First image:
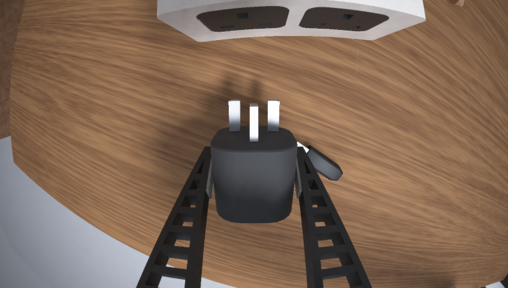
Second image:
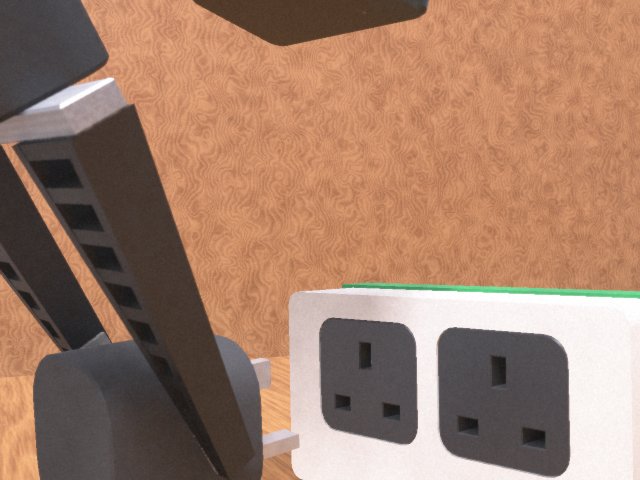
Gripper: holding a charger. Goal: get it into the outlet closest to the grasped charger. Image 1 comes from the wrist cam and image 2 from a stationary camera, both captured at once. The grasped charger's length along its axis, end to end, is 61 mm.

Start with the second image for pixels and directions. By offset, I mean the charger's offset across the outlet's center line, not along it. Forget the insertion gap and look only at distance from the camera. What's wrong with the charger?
Too close to the camera.

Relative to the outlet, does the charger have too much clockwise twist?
Yes.

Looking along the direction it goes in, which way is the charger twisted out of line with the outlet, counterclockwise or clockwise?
It's twisted 4° clockwise out of line.

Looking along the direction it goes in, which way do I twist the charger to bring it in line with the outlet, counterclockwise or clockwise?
Twist it 4° counterclockwise.

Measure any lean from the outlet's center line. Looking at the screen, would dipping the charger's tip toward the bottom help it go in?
Yes

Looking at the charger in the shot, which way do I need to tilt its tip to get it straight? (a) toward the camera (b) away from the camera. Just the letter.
b

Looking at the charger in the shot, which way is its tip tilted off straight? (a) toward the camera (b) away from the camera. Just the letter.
a
